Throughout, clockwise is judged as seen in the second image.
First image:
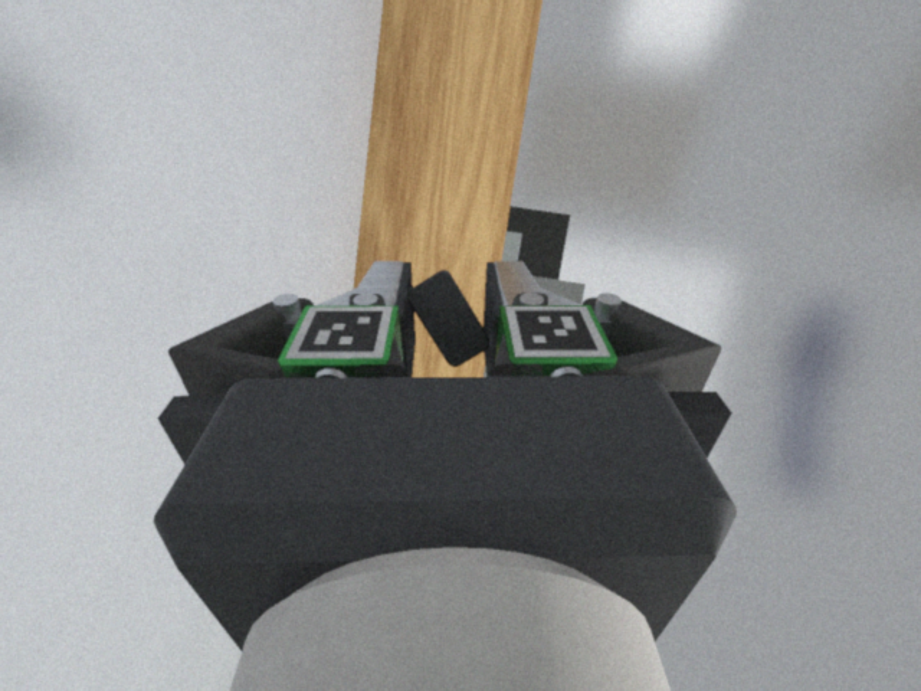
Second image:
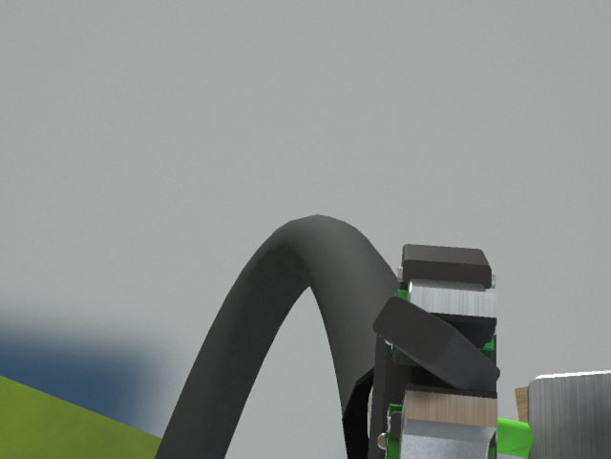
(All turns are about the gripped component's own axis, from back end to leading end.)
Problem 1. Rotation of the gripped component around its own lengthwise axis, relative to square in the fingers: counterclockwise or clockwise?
clockwise
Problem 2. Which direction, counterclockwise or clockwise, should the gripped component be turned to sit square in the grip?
counterclockwise
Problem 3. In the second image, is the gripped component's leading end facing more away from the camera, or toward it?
toward
